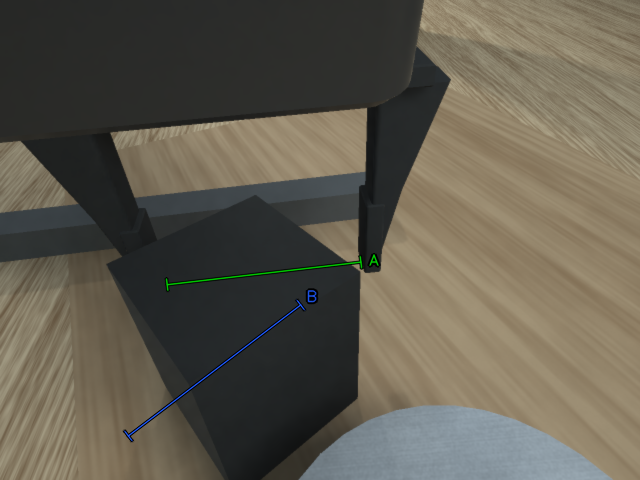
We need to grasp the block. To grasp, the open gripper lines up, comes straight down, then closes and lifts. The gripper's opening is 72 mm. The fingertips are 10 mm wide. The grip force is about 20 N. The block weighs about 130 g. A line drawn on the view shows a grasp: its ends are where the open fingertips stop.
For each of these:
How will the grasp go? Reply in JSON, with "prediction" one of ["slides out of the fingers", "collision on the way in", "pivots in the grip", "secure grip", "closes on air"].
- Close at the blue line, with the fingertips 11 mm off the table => {"prediction": "secure grip"}
